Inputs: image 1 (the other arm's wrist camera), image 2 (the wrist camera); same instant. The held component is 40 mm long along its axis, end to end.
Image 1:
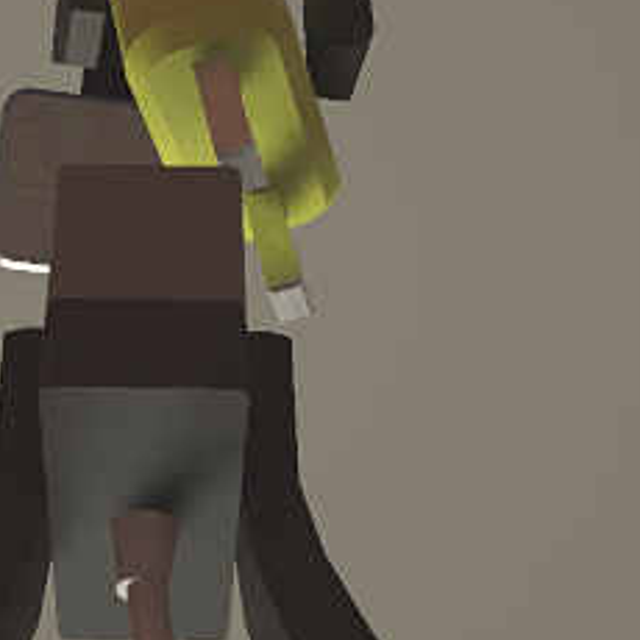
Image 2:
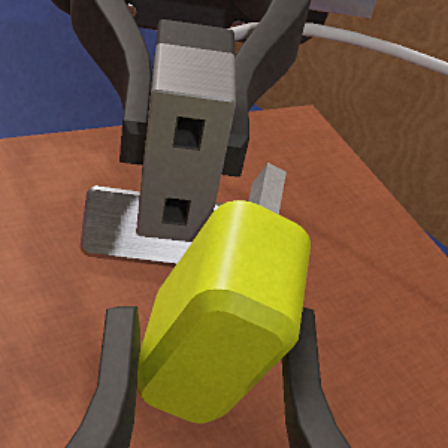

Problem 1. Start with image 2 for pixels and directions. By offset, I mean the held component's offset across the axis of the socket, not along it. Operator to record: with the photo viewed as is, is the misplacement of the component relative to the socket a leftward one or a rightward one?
Rightward

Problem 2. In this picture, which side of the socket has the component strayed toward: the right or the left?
It has strayed toward the right.

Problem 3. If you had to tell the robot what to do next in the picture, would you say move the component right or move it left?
I'd say move it left.

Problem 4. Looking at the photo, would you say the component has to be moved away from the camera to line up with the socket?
Yes

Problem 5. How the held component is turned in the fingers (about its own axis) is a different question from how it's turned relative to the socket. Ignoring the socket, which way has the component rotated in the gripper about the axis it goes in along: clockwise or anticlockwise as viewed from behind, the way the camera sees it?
clockwise

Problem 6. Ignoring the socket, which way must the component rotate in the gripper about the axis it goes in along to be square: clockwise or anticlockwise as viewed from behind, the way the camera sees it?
anticlockwise

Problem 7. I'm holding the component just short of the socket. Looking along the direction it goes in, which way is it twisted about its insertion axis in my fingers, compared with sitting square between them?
Clockwise

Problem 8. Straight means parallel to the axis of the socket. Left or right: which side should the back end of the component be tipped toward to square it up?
Right

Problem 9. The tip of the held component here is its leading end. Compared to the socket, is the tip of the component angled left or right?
Right.

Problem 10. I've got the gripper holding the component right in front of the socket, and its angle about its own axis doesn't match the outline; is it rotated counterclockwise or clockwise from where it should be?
It's rotated 17° clockwise from where it should be.
